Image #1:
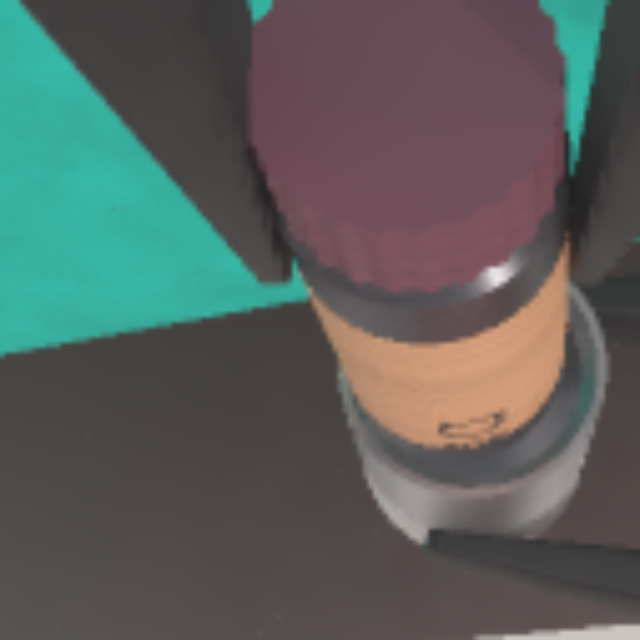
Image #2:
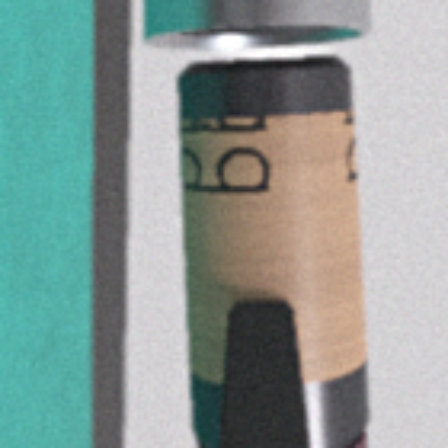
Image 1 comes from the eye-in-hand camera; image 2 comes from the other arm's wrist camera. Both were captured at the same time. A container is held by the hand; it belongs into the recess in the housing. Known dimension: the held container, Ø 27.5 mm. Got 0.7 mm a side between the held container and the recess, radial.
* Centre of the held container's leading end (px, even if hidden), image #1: (457, 362)
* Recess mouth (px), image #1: (473, 366)
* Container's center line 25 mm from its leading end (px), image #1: (443, 290)
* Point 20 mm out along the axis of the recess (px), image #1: (472, 311)
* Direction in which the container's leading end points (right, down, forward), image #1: [0.04, 0.21, 0.98]
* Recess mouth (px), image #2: (258, 39)
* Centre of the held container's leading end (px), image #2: (263, 59)
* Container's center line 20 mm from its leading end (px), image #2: (269, 187)
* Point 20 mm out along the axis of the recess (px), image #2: (263, 169)
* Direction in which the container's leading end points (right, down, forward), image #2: [-0.05, -1.00, 0.06]
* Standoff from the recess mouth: 3 mm
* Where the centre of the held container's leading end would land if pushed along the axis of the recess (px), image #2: (262, 40)
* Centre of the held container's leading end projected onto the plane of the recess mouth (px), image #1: (457, 370)
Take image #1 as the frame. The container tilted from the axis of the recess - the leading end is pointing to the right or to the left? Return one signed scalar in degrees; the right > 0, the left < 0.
+3
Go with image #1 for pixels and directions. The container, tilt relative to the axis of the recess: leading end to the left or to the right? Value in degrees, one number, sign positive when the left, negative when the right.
-3
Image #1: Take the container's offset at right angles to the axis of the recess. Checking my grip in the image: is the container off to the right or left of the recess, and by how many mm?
Left, 2 mm
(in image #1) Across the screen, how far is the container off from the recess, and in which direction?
2 mm to the left
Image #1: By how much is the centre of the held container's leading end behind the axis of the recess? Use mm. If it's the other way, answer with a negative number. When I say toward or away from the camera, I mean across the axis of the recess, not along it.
0
